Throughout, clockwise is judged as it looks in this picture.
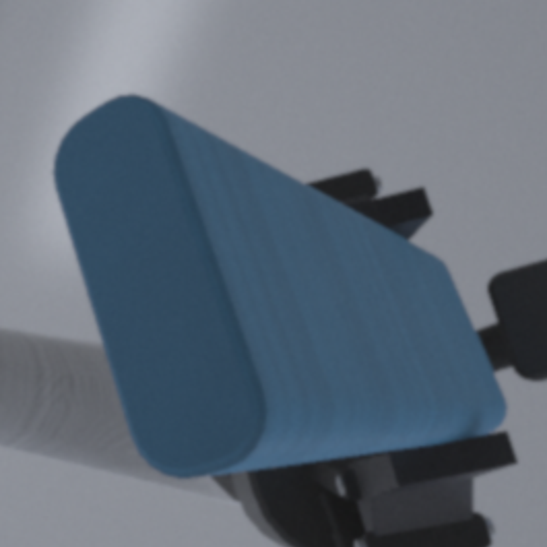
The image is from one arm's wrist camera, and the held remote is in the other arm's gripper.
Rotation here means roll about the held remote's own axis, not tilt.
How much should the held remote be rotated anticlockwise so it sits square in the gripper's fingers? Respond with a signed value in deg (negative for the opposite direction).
-4
